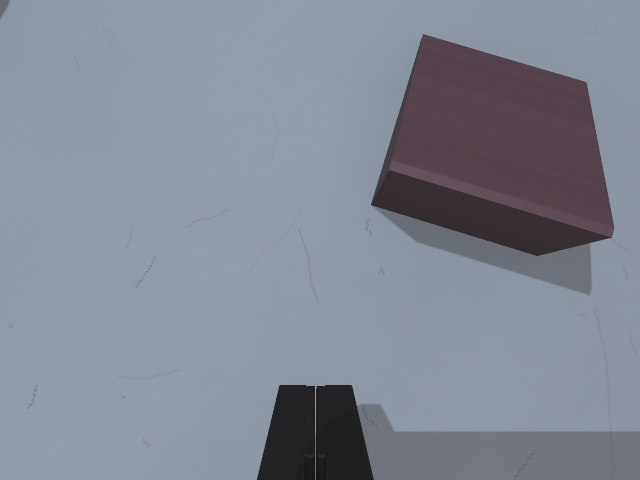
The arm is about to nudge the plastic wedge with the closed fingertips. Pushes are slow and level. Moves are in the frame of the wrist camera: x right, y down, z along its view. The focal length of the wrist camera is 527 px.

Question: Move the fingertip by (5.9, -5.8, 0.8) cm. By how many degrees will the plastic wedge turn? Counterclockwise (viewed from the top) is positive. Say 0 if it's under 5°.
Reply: 37

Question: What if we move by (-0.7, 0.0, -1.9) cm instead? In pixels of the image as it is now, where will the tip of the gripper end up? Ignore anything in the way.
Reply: (274, 475)
